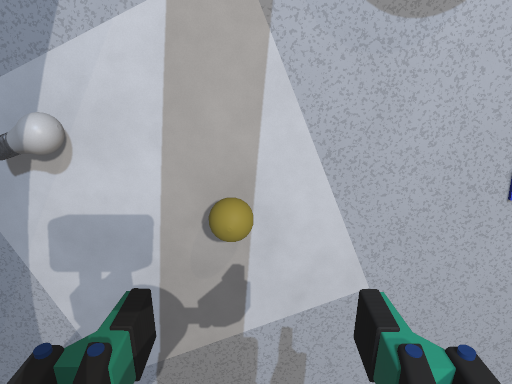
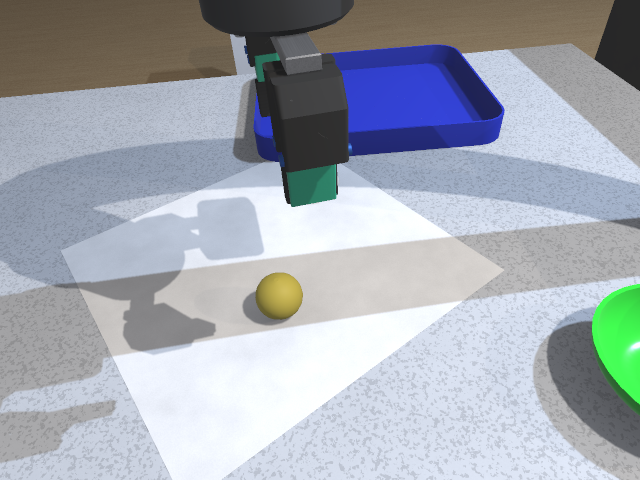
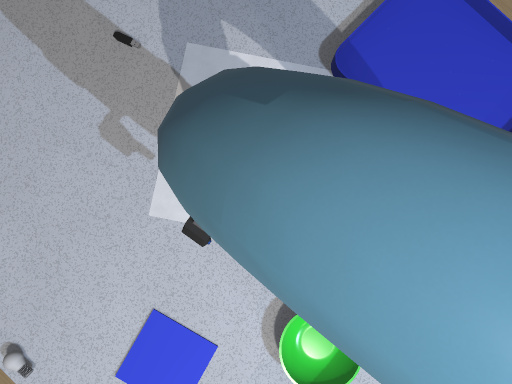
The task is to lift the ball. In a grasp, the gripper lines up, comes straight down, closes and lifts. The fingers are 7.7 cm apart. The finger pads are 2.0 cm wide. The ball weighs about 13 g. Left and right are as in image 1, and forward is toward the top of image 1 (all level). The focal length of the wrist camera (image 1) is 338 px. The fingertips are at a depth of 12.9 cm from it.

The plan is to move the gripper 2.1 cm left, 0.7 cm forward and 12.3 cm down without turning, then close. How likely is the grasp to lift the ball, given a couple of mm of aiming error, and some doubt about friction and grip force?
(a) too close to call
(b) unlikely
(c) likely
b
